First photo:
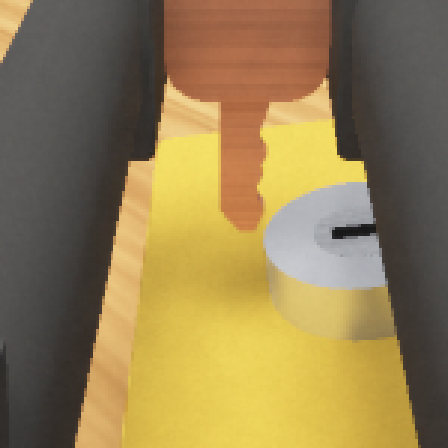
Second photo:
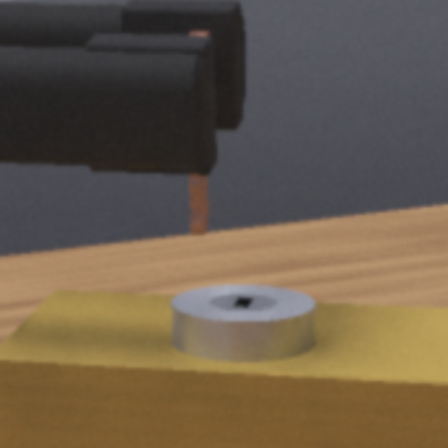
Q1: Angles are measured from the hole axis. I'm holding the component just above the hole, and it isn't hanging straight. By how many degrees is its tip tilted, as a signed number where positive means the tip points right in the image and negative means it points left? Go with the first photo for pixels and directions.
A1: -7°

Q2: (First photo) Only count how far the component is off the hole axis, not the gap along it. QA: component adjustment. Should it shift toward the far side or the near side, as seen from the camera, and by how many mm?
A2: Far side, 12 mm

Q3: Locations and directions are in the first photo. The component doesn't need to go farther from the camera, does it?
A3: Yes, it does.

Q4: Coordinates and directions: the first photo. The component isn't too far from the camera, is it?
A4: No, it isn't.

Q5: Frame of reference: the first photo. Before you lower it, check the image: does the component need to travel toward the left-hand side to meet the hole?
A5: No

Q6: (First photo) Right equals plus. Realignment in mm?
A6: 16 mm
